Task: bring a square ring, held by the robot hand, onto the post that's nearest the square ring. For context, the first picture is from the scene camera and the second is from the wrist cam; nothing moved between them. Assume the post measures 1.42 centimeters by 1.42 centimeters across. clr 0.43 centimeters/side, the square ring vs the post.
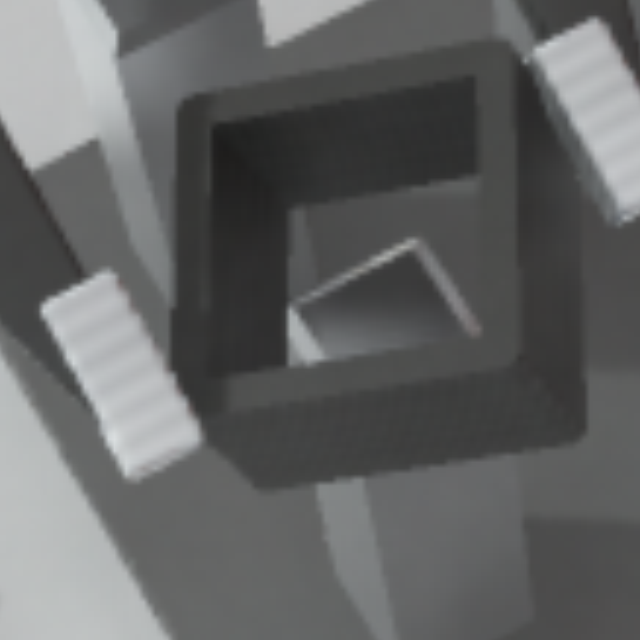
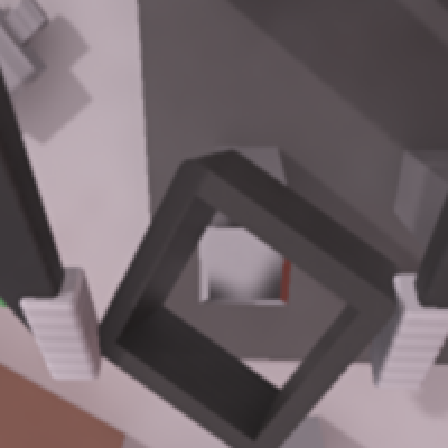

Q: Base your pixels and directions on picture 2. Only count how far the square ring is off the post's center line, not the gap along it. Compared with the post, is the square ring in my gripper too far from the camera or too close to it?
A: It's too far from the camera.
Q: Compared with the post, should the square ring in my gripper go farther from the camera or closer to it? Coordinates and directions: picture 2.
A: It should go closer to the camera.
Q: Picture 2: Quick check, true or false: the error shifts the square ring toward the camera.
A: False
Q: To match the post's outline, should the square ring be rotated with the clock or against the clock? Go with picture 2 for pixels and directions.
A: against
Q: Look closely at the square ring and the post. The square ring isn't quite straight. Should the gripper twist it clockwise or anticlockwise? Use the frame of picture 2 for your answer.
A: anticlockwise
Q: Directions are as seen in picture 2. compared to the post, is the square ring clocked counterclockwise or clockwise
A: clockwise
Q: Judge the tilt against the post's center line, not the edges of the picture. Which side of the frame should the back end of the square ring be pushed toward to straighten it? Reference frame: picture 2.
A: Right
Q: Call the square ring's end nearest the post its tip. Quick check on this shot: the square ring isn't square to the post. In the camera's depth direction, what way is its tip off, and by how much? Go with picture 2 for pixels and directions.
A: Away from the camera, 7°
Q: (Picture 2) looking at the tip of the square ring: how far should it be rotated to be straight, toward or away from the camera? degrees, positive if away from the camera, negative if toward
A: -7°
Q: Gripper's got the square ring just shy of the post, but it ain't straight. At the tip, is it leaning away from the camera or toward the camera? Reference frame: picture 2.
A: Away
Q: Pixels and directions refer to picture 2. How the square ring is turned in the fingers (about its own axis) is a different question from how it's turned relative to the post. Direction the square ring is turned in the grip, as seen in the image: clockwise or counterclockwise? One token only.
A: clockwise
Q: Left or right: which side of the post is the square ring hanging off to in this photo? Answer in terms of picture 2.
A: right
